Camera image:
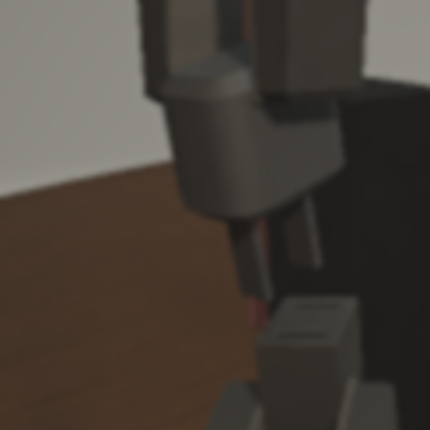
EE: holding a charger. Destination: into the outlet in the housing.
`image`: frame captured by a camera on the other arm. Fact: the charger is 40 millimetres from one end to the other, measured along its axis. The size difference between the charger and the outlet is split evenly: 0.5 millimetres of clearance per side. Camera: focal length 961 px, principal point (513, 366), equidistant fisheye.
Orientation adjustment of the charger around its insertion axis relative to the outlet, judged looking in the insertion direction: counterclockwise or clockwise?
counterclockwise
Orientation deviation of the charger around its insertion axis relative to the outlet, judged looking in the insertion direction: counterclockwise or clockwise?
clockwise
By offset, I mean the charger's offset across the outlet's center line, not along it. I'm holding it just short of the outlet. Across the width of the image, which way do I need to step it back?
To the right.
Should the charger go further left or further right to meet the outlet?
right
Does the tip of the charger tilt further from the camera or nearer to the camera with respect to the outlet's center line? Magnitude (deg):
8.1° further
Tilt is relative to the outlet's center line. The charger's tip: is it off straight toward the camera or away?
Away, by 8.1°.
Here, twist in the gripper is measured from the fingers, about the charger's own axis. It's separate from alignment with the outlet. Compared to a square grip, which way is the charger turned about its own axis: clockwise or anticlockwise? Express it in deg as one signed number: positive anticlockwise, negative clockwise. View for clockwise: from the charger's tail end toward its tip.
-0.8
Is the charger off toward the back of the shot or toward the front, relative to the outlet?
Toward the back
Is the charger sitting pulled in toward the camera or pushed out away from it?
Pushed out away from the camera, 15.1 mm.
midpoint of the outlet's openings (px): (308, 317)
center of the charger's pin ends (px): (282, 281)
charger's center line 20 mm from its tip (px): (262, 174)
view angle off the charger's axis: 63.5°
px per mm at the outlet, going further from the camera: 2.2
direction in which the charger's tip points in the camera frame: [0.05, 0.83, 0.55]
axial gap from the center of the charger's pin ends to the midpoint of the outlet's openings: 1.4 mm
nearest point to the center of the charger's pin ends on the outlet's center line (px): (308, 309)
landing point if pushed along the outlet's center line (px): (283, 288)
